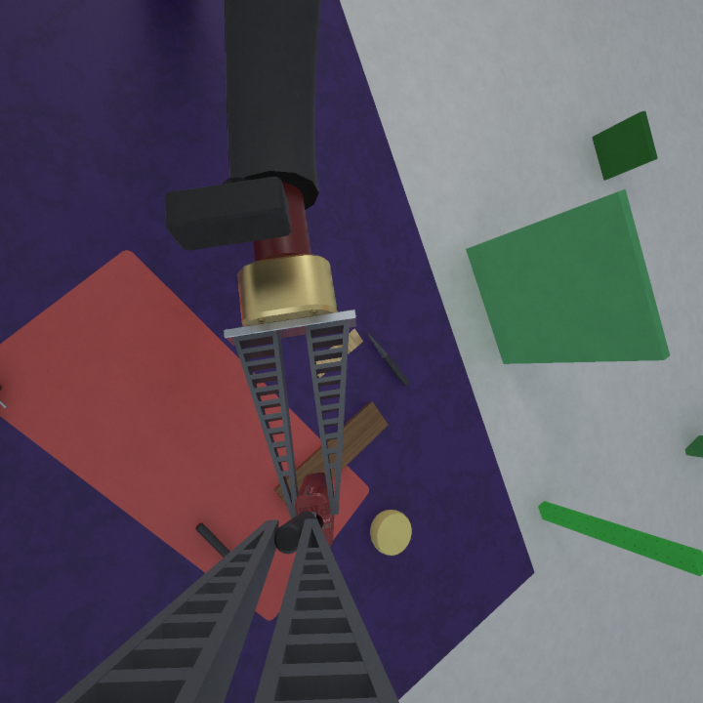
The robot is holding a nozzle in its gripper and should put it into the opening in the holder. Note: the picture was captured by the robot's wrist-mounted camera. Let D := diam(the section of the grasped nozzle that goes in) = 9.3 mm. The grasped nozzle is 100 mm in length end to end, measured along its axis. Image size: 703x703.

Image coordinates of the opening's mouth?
(314, 523)
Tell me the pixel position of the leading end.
(314, 513)
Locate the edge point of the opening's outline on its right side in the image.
(323, 524)
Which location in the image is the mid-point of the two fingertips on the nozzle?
(292, 530)
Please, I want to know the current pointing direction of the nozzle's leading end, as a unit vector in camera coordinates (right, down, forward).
[0.01, 0.27, 0.96]
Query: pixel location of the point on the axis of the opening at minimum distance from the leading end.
(314, 523)
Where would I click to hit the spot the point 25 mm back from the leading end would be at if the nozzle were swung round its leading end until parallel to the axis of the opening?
(311, 530)
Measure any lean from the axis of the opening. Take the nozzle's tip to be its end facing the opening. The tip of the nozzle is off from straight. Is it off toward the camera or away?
away
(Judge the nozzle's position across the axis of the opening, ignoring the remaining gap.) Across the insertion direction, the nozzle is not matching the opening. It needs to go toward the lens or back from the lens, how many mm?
Back from the lens, 5 mm.
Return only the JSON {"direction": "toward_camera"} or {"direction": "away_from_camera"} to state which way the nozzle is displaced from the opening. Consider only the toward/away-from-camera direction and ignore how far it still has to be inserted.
{"direction": "toward_camera"}
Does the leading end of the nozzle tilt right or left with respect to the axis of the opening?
Right
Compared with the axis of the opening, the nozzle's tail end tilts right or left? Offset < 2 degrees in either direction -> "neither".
Left
